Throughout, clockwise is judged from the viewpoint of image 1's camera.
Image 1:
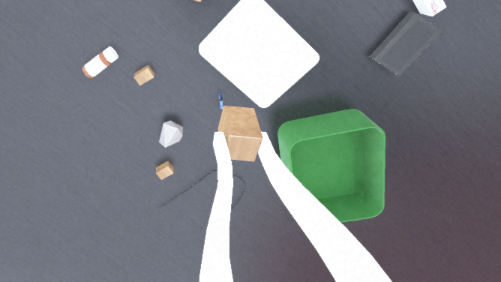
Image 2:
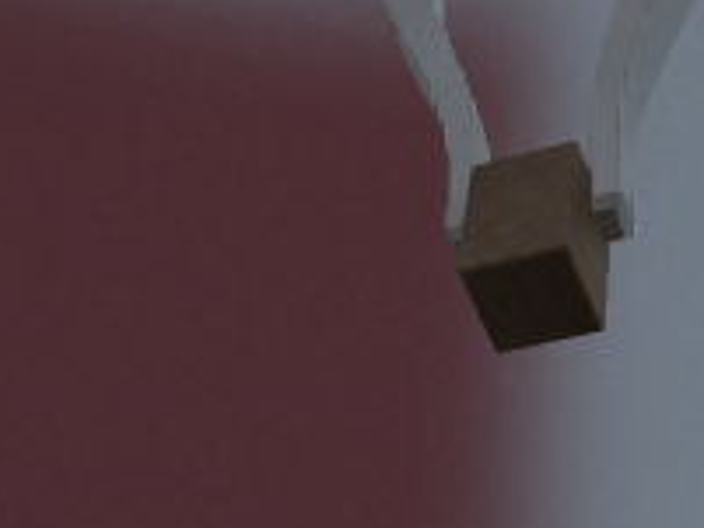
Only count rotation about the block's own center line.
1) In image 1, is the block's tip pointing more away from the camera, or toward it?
Away

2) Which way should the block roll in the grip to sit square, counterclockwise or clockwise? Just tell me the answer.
Counterclockwise

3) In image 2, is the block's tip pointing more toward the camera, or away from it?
Toward
